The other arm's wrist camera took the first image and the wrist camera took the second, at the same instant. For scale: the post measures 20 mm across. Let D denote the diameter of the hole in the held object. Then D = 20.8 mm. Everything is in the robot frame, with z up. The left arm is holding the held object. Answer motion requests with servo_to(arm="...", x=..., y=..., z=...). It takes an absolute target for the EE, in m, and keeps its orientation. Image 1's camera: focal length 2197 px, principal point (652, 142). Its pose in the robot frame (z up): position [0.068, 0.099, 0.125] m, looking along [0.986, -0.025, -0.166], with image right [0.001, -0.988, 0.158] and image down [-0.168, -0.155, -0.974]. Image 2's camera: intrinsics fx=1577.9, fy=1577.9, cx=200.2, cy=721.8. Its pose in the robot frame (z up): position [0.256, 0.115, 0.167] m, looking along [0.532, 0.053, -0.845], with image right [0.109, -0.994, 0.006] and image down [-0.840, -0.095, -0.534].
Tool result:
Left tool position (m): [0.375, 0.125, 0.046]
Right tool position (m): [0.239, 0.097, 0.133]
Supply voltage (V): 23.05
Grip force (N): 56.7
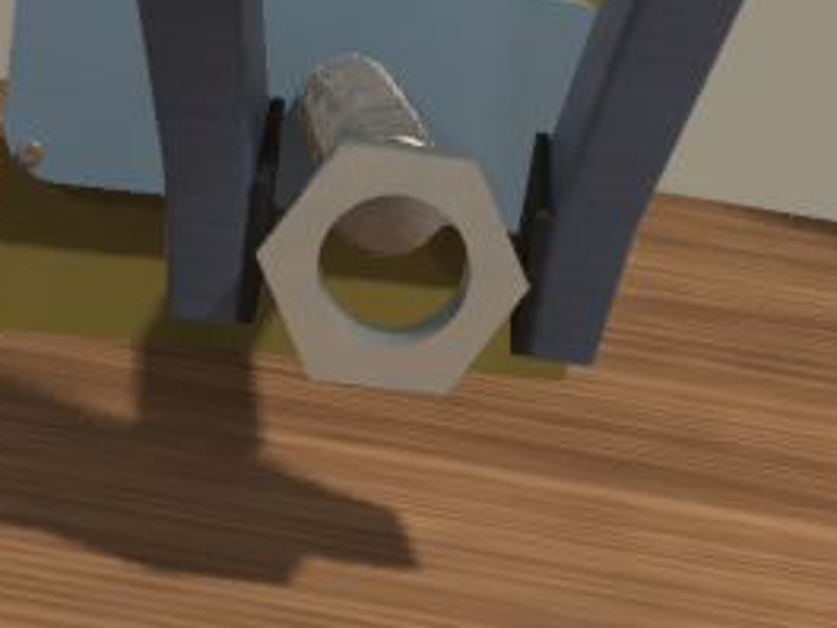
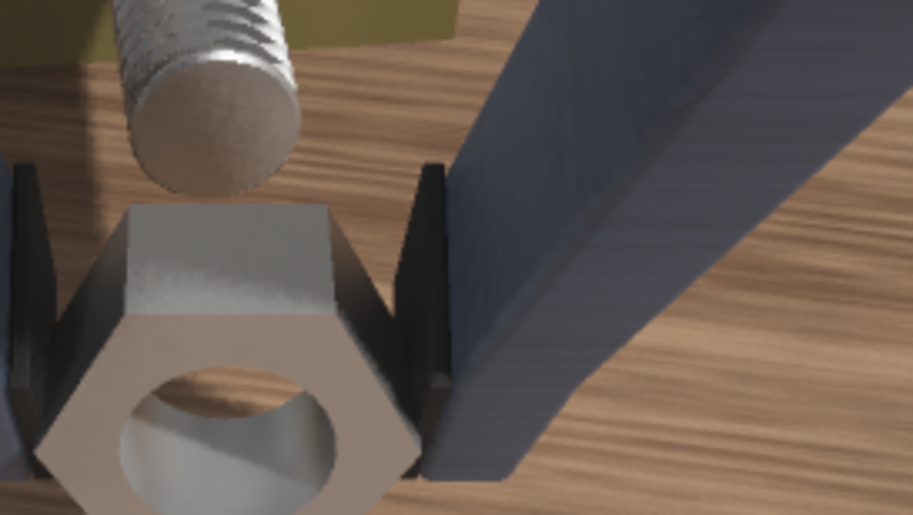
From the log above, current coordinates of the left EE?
[0.375, 0.125, 0.046]
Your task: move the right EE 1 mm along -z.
servo_to(arm="right", x=0.239, y=0.097, z=0.132)
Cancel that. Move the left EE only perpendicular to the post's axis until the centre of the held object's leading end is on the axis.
servo_to(arm="left", x=0.376, y=0.123, z=0.048)
